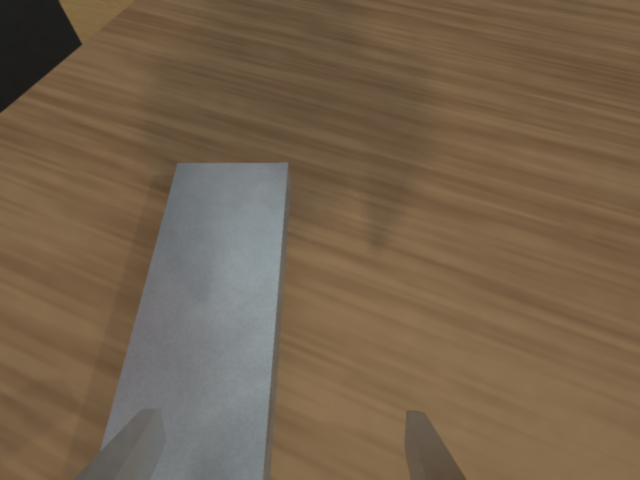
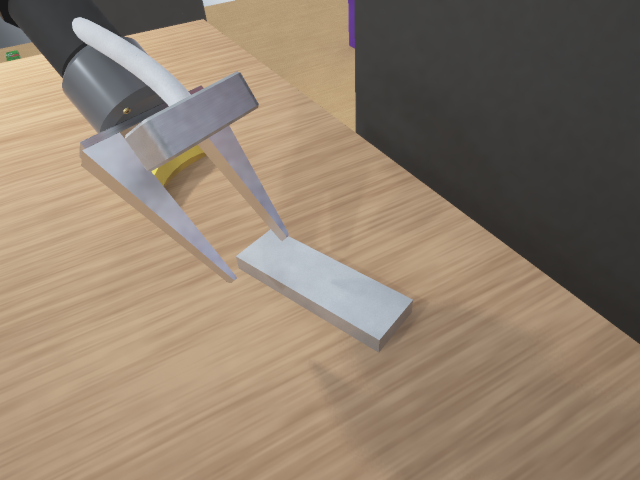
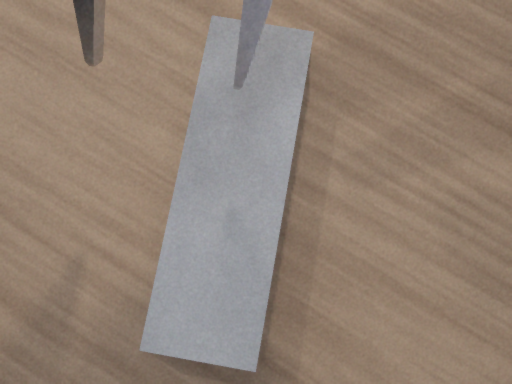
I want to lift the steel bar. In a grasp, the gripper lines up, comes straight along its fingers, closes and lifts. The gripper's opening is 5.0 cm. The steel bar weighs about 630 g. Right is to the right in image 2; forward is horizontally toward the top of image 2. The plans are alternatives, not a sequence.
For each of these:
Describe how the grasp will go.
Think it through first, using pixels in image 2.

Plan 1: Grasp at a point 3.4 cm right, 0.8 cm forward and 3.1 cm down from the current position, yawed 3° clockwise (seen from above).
Open fingertips: (289, 298) and (333, 260)
Their height above the table: 0.8 cm
Way in: clear.
The fingers overlap it by 1.5 cm from their tips.
Width at the pads: 4.2 cm
Once gripped, the pads press on it head-on.
Weight: about 630 g
Center of mass: (319, 282)
The pads can hold that.
Answer: It's held firmly, and lifts cleanly.

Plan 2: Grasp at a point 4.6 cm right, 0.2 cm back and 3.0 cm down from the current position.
Open fingertips: (306, 307) and (347, 266)
Their height above the table: 1.0 cm
Way in: clear.
The fingers overlap it by 1.3 cm from their tips.
Width at the pads: 4.2 cm
Once gripped, the pads press on it head-on.
Weight: about 630 g
Center of mass: (319, 282)
The pads can hold that.
Answer: It's held firmly, and lifts cleanly.

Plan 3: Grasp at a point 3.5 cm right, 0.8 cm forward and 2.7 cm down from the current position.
Open fingertips: (291, 295) and (333, 256)
Their height above the table: 1.2 cm
Way in: clear.
The fingers overlap it by 0.8 cm from their tips.
Width at the pads: 4.2 cm
Once gripped, the pads press on it head-on.
Weight: about 630 g
Center of mass: (319, 282)
The pads can hold that.
Answer: It's held firmly, and lifts cleanly.
